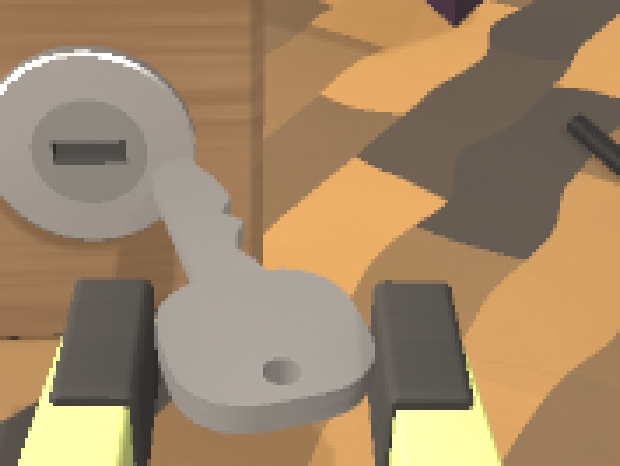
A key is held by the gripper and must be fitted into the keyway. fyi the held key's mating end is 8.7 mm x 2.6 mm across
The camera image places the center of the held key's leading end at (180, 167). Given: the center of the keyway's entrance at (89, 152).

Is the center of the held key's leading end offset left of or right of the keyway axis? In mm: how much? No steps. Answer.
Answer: right, 11.5 mm
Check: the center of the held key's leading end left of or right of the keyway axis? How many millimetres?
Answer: right, 11.5 mm
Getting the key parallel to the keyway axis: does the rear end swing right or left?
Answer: left
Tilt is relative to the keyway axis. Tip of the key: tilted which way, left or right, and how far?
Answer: 12° to the left
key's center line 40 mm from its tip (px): (272, 364)
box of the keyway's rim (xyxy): [50, 140, 127, 165]
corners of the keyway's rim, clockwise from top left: (50, 142), (125, 140), (127, 163), (53, 165)
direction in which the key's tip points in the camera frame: [-0.30, -0.63, 0.72]
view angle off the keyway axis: 29°
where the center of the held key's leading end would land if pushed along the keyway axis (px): (180, 154)
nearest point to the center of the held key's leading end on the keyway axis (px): (88, 165)
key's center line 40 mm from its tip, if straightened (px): (188, 368)
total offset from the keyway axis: 11.5 mm
